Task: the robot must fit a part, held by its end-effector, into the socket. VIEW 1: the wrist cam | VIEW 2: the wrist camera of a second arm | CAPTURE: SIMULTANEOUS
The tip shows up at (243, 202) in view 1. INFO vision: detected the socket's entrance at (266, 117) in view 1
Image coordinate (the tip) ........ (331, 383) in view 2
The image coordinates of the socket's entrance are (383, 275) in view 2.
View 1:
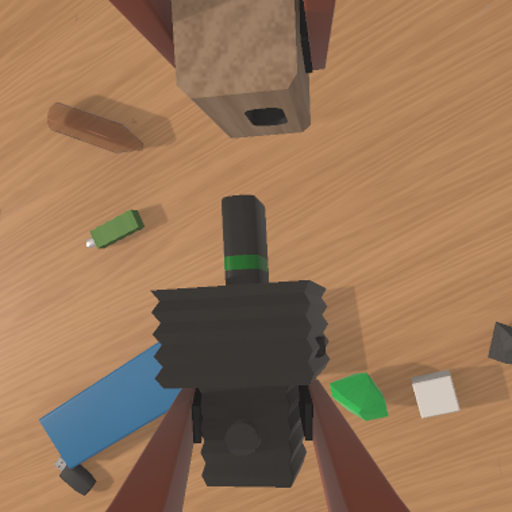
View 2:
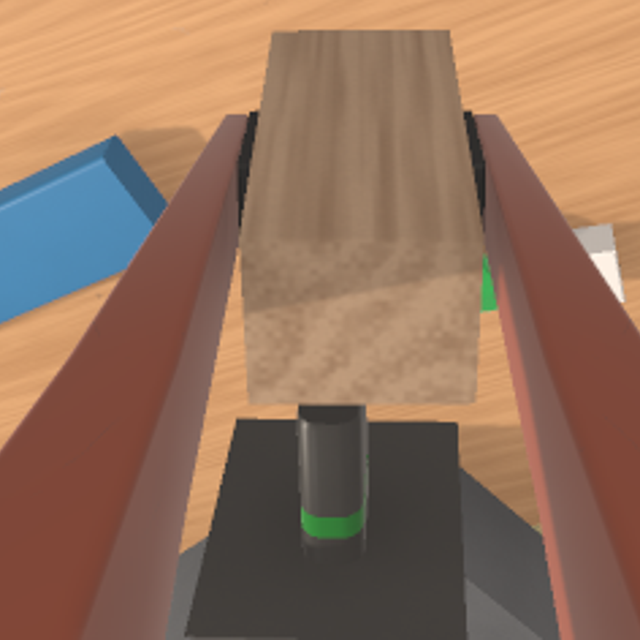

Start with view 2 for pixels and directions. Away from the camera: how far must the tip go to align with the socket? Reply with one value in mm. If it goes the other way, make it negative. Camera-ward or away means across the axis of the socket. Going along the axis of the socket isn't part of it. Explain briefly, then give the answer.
View 2: tip at (331, 383), socket at (383, 275)
View 1: tip at (243, 202), socket at (266, 117)
Let g be the gap along the axis, d the offset away from view 2's camera, and s the offset to the right in view 2
s ≈ -7.1 mm
In view 2 it looks 14.8 mm out along the axis: 0.78 g - 0.62 d - 0.02 s = 14.8
In view 1 it looks 20.1 mm out along the axis: 0.97 g + 0.23 d - 0.03 s = 20.1
Solving: g = 20.1 mm, d = 1.7 mm
Answer: -1.7

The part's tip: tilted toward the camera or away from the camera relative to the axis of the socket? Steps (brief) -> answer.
Tip at (331, 383)
30 mm back along its center line: (338, 558)
If it were straight, that would be at (334, 538)
The difference has a component of 20.8 px toward the camera
At about 5.83 px/mm, that's 20.8 / 5.83 = 3.6 mm
Its rear end leans asin(3.6 / 30) = 7° that way, so its tip points away from the camera
Answer: Away

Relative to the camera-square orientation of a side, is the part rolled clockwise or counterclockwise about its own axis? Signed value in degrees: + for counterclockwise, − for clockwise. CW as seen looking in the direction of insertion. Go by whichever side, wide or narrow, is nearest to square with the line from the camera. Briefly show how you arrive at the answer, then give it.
Across its tip, its midline runs from (302, 383) to (361, 384)
Square to the camera, that would run from (302, 385) to (361, 382)
So it's rolled about 6° counterclockwise
Answer: 6

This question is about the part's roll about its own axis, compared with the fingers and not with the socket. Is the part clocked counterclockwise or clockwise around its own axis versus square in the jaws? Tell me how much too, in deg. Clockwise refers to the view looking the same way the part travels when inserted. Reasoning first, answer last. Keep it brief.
Across its tip, its midline runs from (302, 383) to (361, 384)
Square in the fingers, that would run from (302, 387) to (361, 380)
So it's rolled about 13° counterclockwise
Answer: 13° counterclockwise
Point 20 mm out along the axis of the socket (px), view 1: (270, 199)
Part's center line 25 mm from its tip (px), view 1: (248, 299)
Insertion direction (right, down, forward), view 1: [-0.05, -0.99, -0.12]
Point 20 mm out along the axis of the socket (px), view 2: (383, 392)
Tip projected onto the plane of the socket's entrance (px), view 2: (329, 266)
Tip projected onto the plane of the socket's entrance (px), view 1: (239, 121)

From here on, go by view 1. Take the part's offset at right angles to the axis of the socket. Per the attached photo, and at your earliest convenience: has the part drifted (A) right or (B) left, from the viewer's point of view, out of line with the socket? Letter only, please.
B

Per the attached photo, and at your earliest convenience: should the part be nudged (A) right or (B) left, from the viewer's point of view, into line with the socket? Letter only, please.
A
